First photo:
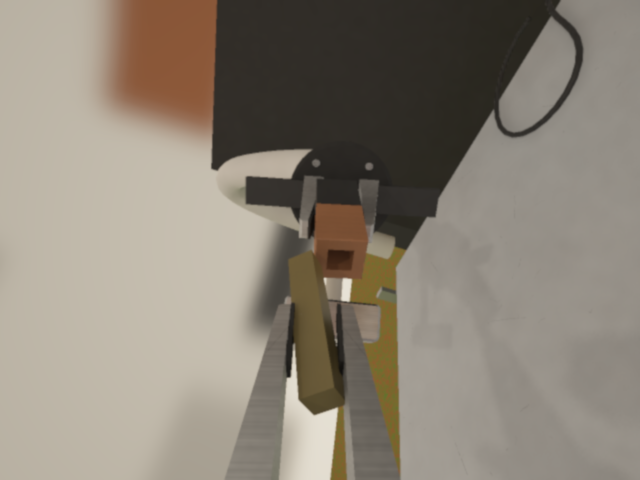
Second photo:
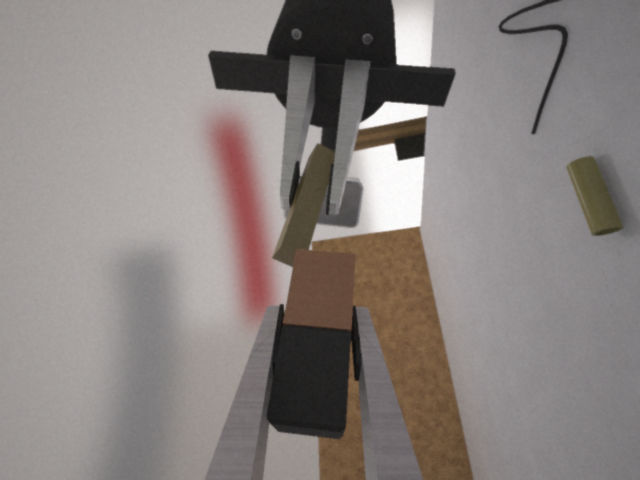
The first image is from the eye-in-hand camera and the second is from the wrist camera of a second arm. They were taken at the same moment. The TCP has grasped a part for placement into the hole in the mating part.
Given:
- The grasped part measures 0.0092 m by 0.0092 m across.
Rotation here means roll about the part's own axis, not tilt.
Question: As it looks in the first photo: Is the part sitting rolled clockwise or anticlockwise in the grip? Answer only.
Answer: anticlockwise
